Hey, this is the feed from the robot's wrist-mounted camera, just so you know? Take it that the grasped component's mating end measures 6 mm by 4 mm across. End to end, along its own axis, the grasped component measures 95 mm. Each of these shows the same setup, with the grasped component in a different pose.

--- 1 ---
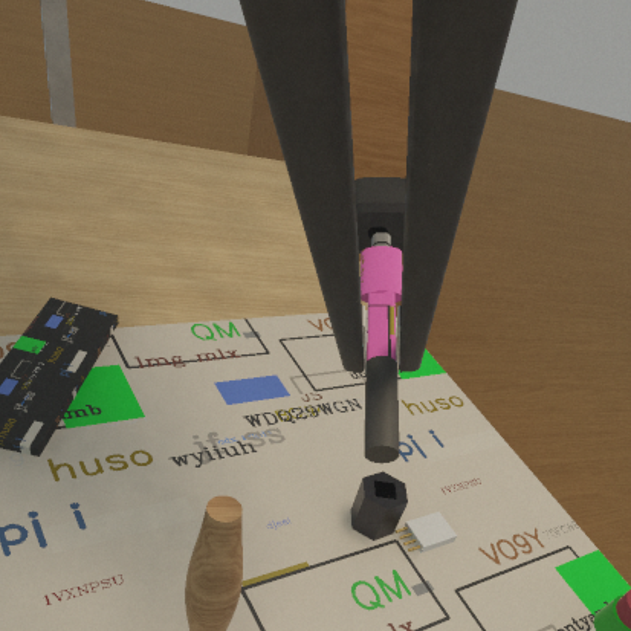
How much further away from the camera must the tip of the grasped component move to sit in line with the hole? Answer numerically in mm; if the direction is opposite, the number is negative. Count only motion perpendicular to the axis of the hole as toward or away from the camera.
0.3
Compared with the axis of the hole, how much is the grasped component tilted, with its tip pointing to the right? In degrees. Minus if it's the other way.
0
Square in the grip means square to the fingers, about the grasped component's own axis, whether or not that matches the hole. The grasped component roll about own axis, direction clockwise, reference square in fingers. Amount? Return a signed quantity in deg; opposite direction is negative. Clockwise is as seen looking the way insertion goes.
0
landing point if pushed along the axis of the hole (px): (381, 232)

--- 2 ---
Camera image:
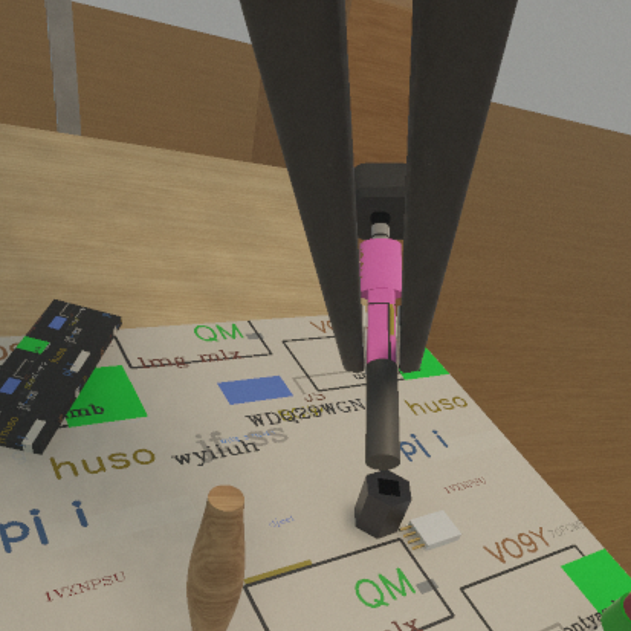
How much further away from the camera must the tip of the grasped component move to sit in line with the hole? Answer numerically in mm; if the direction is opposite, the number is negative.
0.4
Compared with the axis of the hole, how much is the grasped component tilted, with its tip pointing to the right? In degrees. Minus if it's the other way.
0
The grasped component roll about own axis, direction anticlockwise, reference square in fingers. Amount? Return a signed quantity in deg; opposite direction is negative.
0
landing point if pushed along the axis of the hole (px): (380, 217)

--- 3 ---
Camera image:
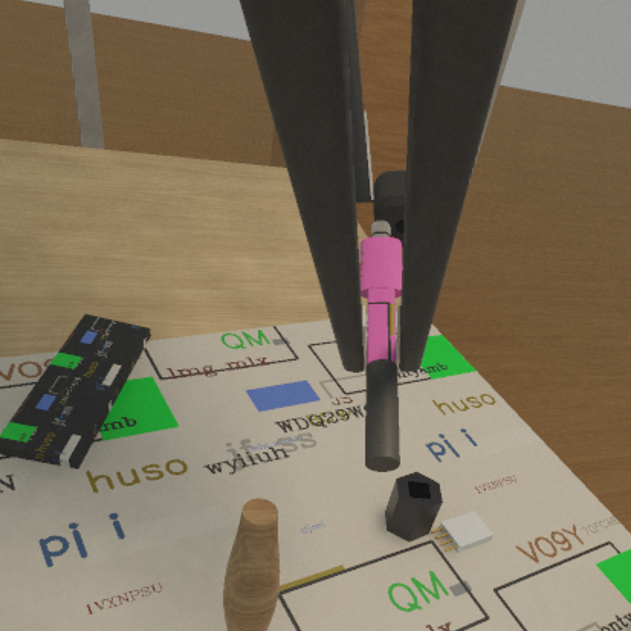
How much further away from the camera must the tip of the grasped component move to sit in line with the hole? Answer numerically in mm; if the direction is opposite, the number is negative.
1.9
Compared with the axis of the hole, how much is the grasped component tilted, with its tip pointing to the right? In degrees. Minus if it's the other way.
0
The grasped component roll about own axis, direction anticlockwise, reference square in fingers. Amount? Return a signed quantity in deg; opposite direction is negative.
0
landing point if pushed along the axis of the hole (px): (380, 222)

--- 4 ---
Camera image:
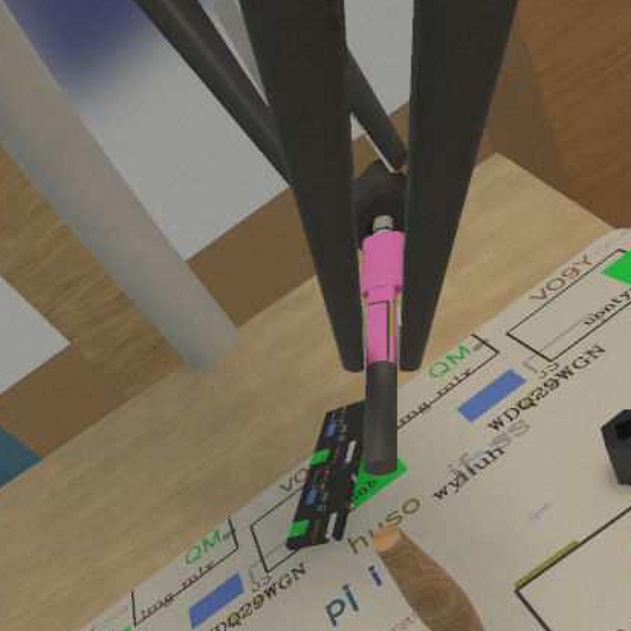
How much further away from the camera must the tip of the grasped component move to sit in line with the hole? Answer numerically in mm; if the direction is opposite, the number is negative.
4.1
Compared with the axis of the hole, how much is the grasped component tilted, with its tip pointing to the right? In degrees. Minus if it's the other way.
1
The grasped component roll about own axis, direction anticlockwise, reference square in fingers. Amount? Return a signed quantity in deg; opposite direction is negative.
12
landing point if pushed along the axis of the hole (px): (383, 215)

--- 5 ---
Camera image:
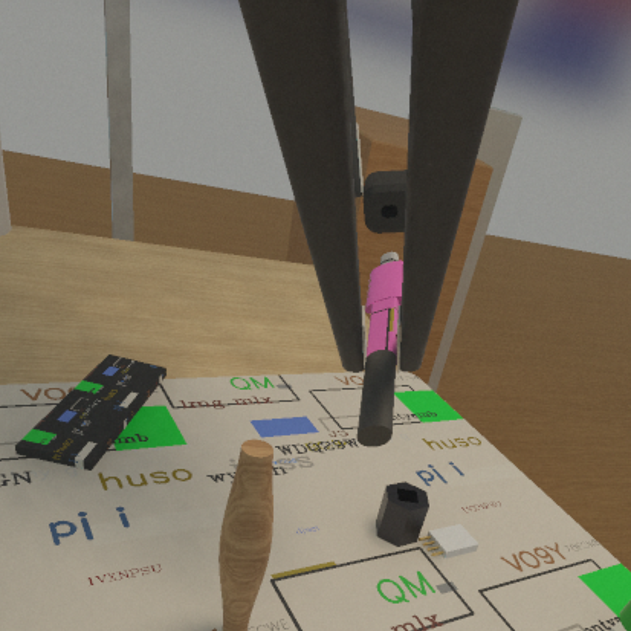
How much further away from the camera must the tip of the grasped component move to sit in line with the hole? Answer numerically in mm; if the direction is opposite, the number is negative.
3.7
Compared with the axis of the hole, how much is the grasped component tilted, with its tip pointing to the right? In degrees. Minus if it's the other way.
2
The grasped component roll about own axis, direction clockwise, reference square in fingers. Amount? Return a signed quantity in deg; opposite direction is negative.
-18
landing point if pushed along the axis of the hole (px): (389, 201)

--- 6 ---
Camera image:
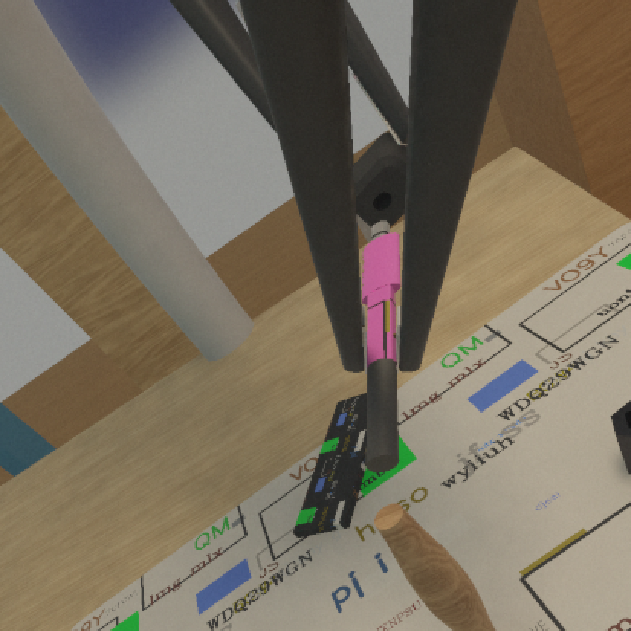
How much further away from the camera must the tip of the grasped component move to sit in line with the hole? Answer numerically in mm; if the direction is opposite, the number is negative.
-3.0
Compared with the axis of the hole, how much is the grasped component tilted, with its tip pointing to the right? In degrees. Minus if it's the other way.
-2
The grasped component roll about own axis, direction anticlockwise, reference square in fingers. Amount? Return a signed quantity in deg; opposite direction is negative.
29
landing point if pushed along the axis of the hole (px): (381, 210)

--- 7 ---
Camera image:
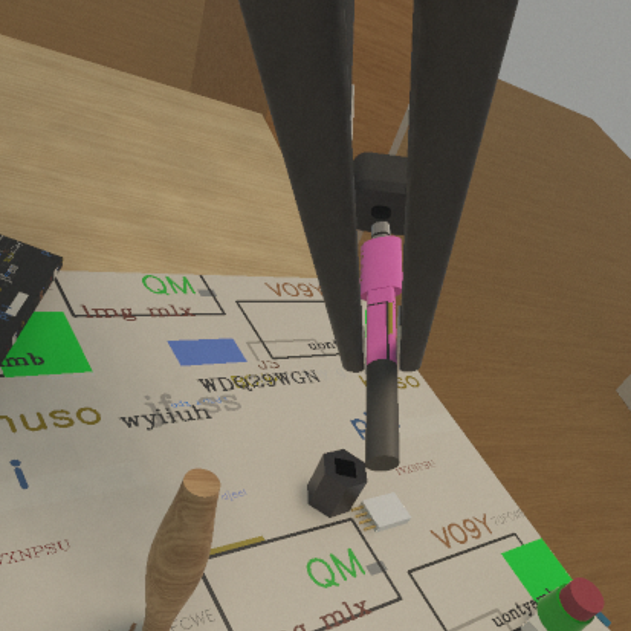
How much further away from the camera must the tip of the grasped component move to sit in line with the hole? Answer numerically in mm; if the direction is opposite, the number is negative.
-1.6
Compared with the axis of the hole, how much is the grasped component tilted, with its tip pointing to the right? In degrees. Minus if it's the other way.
0
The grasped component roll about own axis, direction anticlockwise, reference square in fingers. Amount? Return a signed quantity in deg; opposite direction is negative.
12
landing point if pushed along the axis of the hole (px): (380, 217)

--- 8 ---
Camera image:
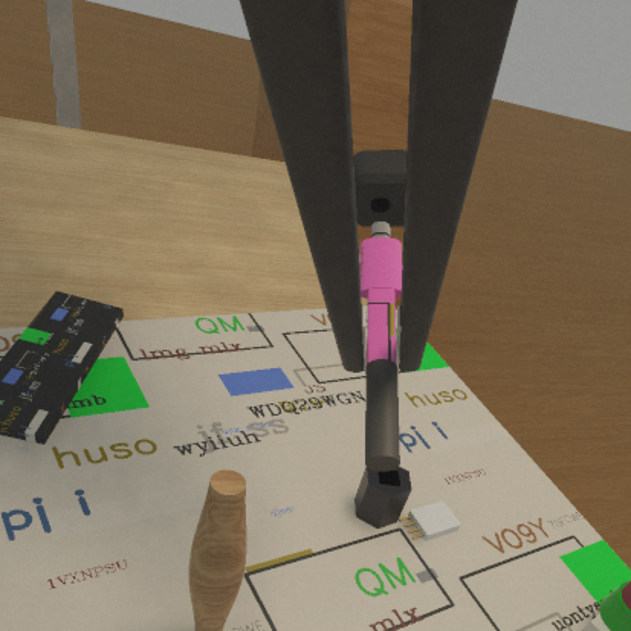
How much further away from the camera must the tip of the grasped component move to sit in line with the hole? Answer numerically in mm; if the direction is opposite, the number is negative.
0.0
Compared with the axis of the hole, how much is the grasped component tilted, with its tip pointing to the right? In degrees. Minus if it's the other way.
0
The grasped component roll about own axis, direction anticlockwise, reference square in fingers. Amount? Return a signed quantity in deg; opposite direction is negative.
0
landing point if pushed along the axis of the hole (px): (380, 205)
